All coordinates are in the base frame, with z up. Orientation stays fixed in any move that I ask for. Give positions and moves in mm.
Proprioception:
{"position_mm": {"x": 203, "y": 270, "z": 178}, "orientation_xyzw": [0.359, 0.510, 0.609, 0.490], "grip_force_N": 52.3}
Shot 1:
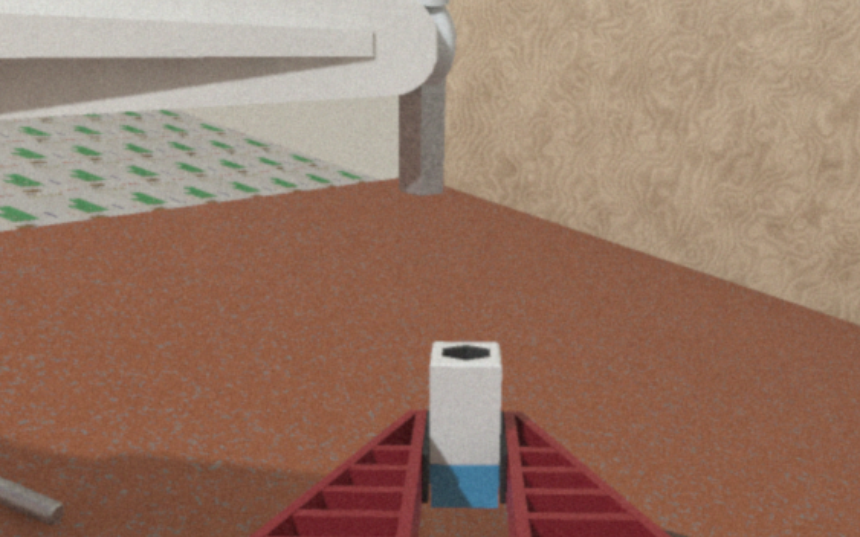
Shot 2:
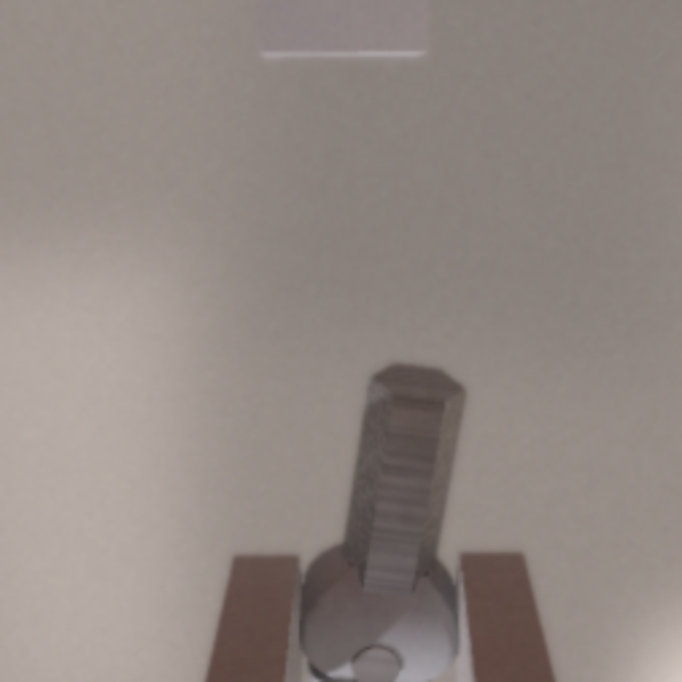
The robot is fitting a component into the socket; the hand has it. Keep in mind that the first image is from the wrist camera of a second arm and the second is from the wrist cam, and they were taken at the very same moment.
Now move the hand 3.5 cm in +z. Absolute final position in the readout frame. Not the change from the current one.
{"x": 203, "y": 270, "z": 213}
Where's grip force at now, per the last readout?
52.3 N
